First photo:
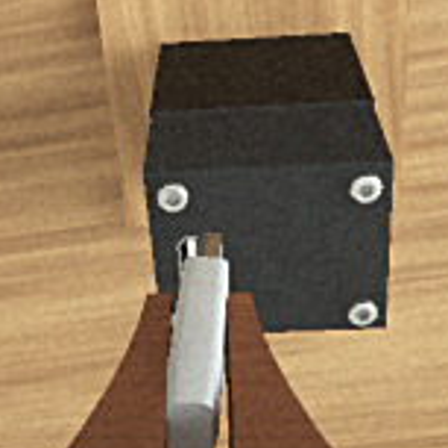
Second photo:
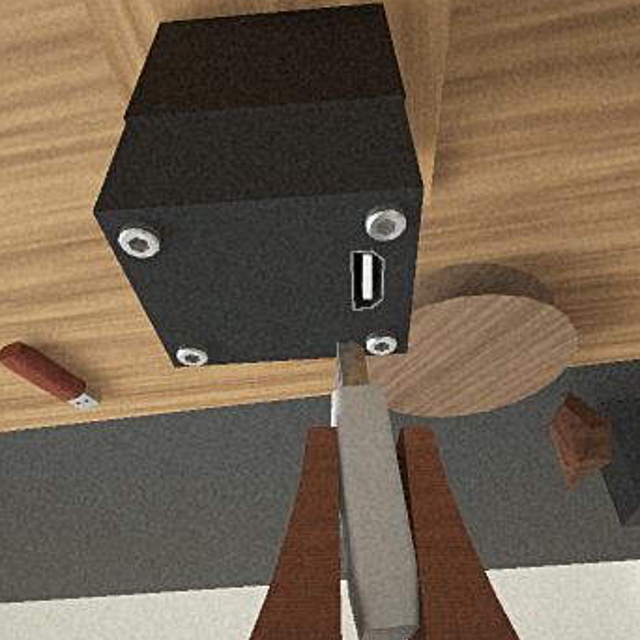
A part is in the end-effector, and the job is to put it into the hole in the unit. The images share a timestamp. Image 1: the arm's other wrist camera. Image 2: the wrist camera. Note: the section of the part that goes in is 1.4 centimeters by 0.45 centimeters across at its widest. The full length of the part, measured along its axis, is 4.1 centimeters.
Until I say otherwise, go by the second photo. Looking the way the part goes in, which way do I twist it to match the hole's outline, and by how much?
Counterclockwise, 4°

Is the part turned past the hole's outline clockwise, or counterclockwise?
clockwise

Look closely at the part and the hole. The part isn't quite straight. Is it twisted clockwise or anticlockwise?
clockwise

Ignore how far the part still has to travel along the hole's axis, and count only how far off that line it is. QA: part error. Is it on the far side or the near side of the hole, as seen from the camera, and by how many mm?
Far side, 9 mm

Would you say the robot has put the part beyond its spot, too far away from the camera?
Yes

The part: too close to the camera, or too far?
Too far

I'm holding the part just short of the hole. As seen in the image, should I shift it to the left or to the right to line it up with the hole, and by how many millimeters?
To the right, 5 mm

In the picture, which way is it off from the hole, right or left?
left

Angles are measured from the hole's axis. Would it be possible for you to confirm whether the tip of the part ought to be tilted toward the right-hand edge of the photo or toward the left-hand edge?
It ought to be tilted toward the right-hand edge.

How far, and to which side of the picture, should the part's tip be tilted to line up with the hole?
3° to the right
